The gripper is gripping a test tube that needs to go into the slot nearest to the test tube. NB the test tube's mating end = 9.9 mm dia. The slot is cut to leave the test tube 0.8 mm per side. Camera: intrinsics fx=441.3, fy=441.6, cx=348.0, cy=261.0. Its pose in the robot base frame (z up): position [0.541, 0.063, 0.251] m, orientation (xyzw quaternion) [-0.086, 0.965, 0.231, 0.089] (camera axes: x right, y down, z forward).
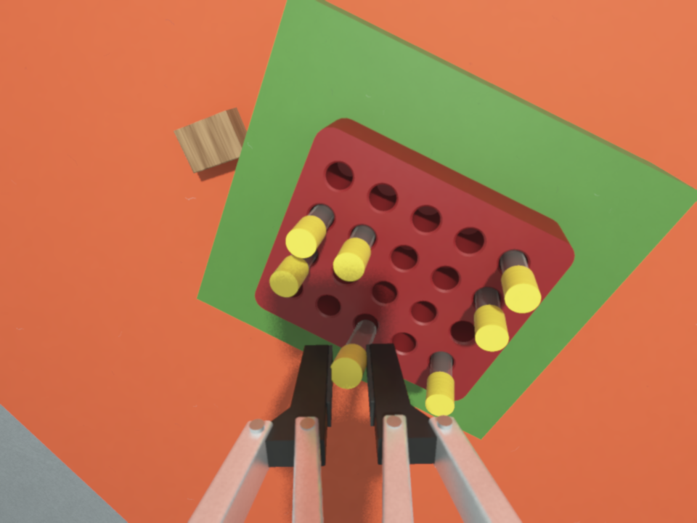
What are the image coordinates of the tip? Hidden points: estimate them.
(366, 329)

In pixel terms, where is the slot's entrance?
(366, 325)

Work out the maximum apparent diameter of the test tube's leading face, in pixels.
19

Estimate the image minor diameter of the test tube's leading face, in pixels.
18

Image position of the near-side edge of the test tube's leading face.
(369, 320)

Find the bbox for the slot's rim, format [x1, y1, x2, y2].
[354, 314, 378, 335]

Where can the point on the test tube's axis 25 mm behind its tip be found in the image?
(357, 348)

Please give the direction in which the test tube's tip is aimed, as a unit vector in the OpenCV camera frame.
[0.18, -0.16, 0.97]

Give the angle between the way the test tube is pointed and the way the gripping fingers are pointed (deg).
19

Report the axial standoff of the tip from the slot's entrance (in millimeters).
2.7

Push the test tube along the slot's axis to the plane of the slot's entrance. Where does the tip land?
(367, 326)

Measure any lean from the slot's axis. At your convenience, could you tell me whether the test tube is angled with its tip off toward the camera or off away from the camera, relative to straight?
Away

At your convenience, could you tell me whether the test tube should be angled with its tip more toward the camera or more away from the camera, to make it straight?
Toward

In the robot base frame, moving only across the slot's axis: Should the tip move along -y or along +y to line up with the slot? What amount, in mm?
0.5 mm -y

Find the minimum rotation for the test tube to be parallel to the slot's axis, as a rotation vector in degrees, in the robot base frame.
[-16, -1, 0]

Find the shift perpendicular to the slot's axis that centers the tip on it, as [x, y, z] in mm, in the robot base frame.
[0.7, -0.5, 0.0]
